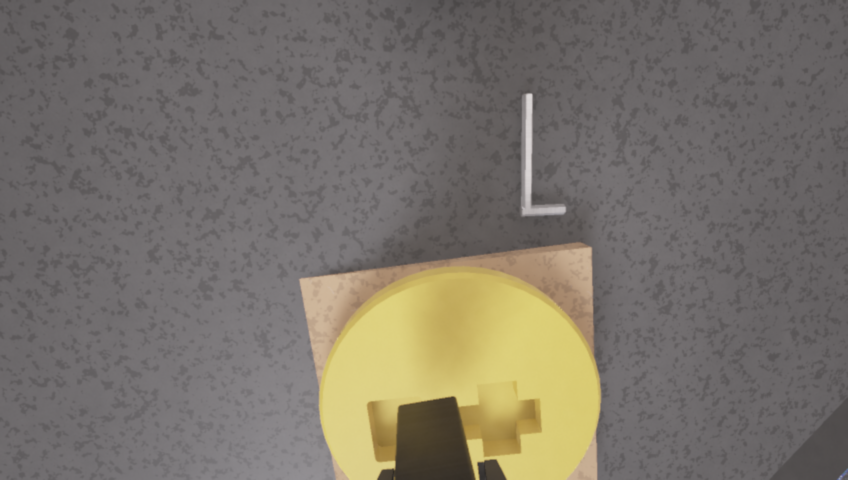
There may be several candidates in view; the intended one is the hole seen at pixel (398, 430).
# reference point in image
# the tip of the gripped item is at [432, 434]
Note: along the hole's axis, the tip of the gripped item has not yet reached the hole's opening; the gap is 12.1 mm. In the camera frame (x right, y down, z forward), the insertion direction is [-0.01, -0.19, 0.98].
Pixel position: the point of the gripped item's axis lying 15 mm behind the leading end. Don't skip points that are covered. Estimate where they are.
[436, 473]

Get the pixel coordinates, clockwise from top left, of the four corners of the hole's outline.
[365, 401], [421, 395], [429, 457], [375, 462]

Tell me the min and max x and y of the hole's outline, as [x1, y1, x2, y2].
[365, 395, 429, 462]

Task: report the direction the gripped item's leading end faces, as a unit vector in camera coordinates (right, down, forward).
[-0.05, -0.12, 0.99]

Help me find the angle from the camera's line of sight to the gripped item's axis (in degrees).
35 deg

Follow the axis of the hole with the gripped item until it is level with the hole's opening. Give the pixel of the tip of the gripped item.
[431, 407]

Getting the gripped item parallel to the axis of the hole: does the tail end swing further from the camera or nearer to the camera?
Further

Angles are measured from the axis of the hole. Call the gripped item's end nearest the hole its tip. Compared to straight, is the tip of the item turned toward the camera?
No

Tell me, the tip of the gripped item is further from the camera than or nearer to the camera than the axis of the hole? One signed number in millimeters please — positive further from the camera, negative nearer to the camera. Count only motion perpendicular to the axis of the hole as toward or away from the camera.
-8.6

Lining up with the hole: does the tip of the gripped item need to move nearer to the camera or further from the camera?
Further

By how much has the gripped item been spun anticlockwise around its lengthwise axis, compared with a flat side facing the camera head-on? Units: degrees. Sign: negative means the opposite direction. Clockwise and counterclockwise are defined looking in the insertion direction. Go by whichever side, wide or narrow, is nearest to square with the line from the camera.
3

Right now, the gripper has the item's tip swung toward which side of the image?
Left

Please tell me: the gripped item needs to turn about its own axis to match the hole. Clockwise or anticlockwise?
Clockwise

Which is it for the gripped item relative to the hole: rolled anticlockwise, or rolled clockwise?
Anticlockwise
